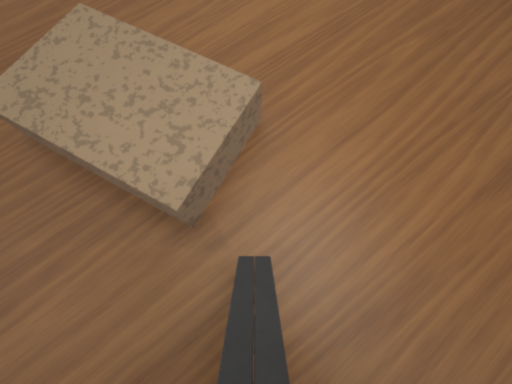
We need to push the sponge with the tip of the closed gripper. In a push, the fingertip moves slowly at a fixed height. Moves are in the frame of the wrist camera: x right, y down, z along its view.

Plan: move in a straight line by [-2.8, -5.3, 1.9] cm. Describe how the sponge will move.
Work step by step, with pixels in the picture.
The push goes from [254, 268] to [192, 138].
In the picture, it goes mostly up.
The center of mass is at [134, 111].
The push's line passes right of the center of mass.
Pushing up, right of the center of mass, turns it counterclockwise.
Answer: It slides, and turns counterclockwise by about 10° (seen from above).

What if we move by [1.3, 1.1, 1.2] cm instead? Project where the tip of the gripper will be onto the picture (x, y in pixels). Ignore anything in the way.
[284, 285]

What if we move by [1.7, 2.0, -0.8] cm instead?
[303, 332]

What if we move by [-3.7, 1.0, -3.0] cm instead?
[118, 334]
